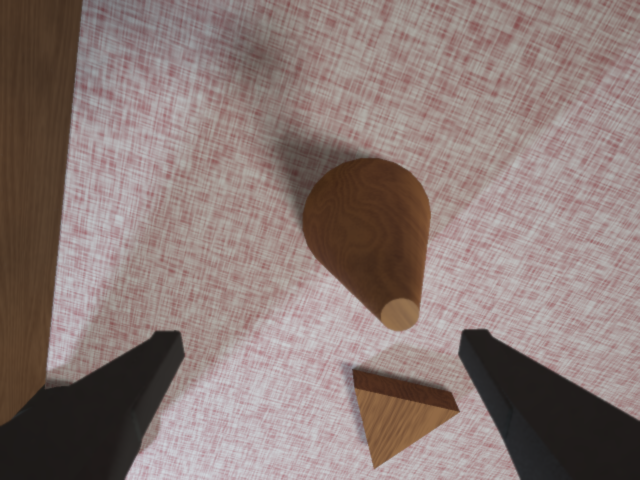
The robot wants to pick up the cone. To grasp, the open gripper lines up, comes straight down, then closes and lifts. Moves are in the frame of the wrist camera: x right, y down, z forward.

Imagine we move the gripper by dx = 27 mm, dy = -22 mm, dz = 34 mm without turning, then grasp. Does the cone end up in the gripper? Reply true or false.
false

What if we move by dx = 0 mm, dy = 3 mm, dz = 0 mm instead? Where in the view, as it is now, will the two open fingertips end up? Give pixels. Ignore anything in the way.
(183, 353) and (459, 352)

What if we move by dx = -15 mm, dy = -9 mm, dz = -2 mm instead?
(127, 313) and (407, 312)

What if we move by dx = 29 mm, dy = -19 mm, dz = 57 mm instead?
(296, 264) and (474, 263)

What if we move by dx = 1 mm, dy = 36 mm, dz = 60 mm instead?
(234, 385) and (409, 384)
